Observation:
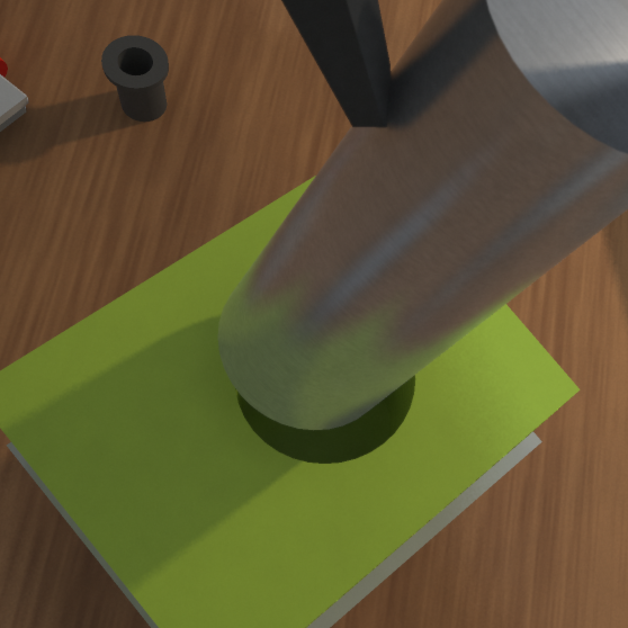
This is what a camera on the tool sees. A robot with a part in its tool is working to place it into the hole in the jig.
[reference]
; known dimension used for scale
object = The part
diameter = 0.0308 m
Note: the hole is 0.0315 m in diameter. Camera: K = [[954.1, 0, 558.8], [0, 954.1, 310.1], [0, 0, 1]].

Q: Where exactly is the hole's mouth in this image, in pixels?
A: (327, 376)
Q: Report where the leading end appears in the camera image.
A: (309, 344)
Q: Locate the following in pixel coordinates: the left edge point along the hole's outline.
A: (236, 362)
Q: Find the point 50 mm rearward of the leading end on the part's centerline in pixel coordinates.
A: (438, 210)
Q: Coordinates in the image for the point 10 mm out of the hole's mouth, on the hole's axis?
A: (331, 360)
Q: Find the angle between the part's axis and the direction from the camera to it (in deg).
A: 29.2°
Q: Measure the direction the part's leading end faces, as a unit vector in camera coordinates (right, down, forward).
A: [-0.54, 0.38, 0.75]
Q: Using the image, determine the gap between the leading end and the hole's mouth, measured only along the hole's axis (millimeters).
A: 6.8 mm
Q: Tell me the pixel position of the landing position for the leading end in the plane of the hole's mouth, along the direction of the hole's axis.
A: (307, 355)
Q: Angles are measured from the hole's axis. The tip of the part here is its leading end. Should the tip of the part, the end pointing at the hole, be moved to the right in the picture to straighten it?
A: Yes
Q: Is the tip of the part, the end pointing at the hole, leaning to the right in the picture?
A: No
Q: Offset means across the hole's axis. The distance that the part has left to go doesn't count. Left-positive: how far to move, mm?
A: -4.0 mm
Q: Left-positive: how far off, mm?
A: 4.0 mm
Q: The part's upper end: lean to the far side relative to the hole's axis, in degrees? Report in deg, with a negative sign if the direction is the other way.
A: 7.0
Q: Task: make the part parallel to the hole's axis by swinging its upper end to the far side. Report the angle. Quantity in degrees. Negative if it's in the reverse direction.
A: -7.0
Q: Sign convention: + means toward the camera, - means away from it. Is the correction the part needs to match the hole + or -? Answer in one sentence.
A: The correction is +.
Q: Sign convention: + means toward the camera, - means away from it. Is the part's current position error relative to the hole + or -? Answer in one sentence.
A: The error is -.
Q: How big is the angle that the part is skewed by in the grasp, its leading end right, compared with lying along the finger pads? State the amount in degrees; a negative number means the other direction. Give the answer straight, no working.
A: -32.2
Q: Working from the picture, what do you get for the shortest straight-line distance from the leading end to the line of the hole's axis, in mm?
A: 5.2 mm
